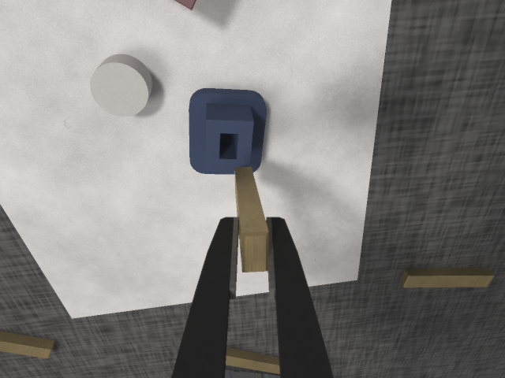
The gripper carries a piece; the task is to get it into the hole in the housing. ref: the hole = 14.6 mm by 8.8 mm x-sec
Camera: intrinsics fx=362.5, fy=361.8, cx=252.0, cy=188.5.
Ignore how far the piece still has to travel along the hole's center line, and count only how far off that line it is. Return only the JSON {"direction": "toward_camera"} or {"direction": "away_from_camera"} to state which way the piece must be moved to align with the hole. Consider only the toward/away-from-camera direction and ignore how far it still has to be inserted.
{"direction": "toward_camera"}

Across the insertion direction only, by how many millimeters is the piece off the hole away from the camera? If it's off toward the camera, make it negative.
+15.0 mm

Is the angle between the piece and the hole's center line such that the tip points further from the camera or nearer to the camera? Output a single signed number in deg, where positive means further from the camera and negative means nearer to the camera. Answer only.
+16.1

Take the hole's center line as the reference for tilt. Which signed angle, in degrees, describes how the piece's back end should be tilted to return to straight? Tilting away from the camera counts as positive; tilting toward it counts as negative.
+16.1°

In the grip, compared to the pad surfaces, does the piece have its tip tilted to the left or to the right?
left
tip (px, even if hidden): (243,179)
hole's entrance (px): (228,146)
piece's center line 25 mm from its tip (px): (245,196)
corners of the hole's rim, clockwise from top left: (220,133), (238,134), (236,159), (219,159)
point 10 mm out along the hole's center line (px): (229,156)
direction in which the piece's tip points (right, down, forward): [-0.07, -0.33, 0.94]
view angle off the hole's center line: 28.5°
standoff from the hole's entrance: 9.0 mm
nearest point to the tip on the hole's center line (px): (229,155)
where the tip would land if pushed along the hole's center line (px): (241,170)
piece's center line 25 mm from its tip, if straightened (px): (247,209)
